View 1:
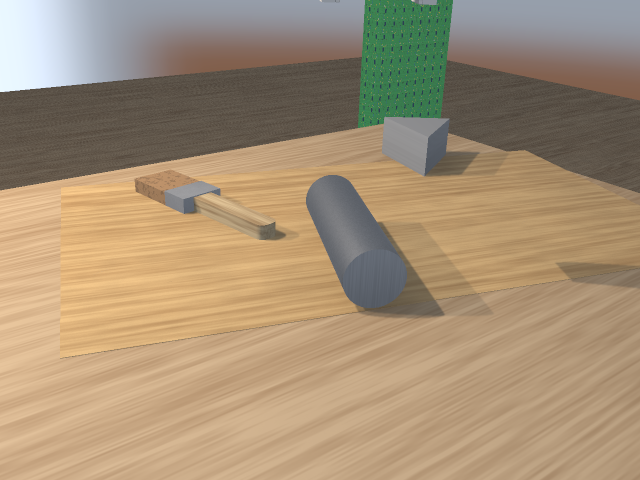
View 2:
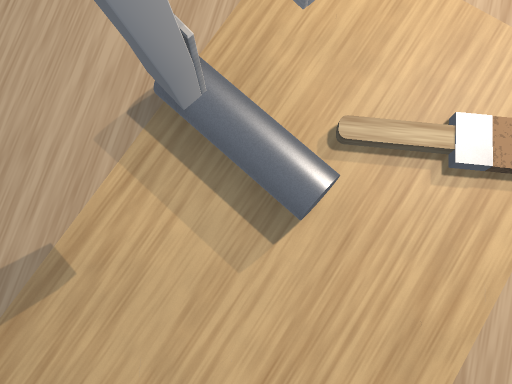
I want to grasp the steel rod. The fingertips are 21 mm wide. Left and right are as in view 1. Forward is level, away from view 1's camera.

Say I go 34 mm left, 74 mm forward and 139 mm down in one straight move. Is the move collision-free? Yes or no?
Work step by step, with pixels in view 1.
Path of the gripper's tip: (376, 1) to (316, 173)
Height above the table: 174 mm to 35 mm
Nothing is in the way.
Answer: Yes
